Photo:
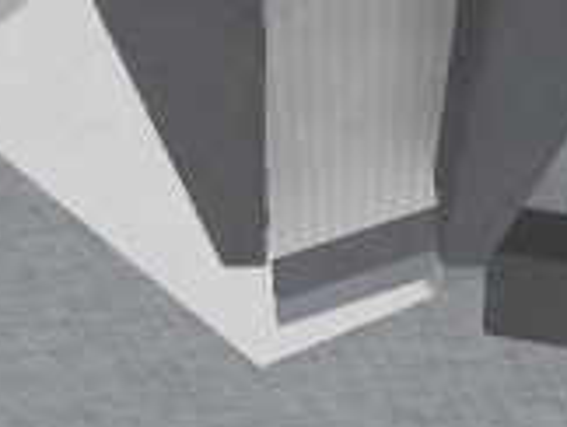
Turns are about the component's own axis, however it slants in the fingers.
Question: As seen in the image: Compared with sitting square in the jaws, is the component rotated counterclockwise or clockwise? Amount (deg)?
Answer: 19 degrees counterclockwise
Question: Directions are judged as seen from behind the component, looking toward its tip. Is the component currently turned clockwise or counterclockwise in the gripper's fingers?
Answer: counterclockwise
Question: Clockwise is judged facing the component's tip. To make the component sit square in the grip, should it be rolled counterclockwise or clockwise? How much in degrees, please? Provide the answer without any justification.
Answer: 19 degrees counterclockwise
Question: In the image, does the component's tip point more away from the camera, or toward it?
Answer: away
